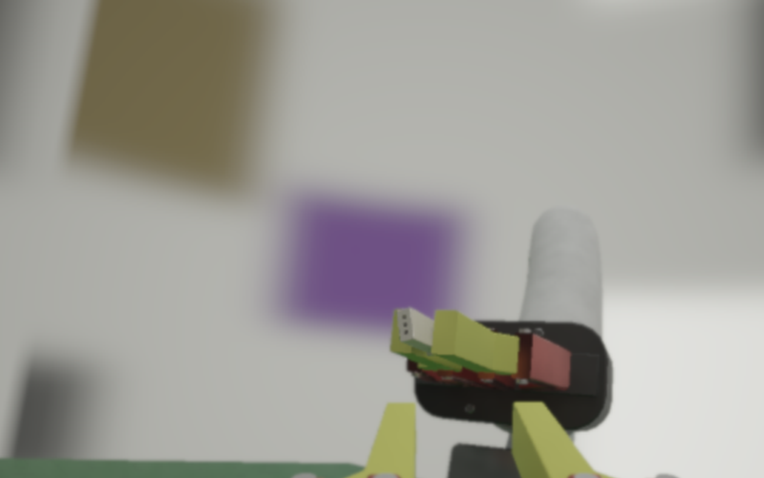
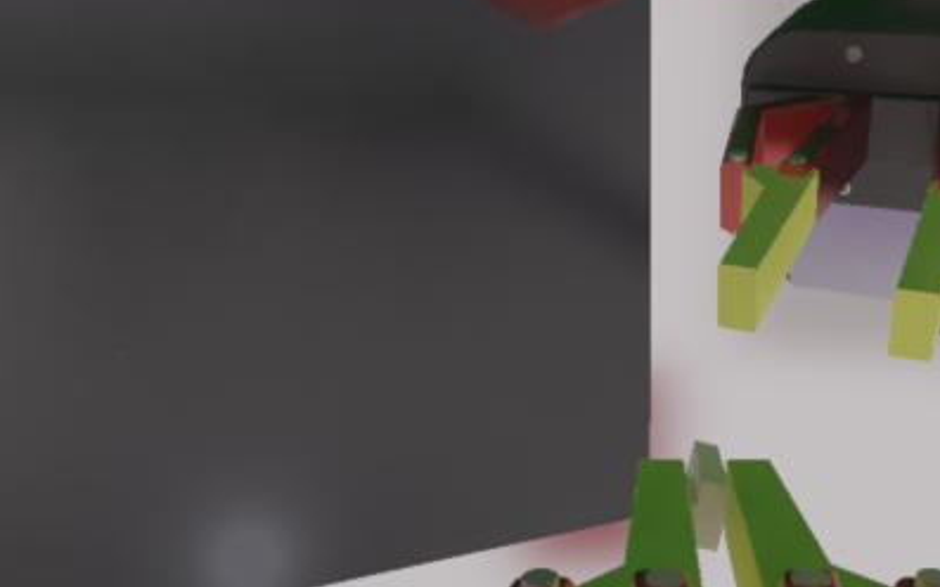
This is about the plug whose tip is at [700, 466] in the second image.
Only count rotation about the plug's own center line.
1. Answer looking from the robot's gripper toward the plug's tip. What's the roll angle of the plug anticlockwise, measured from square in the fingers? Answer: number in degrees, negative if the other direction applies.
-14
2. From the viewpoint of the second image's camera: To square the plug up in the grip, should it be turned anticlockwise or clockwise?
anticlockwise
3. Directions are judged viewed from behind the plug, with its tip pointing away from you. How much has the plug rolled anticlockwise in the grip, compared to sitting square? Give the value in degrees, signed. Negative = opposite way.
-14
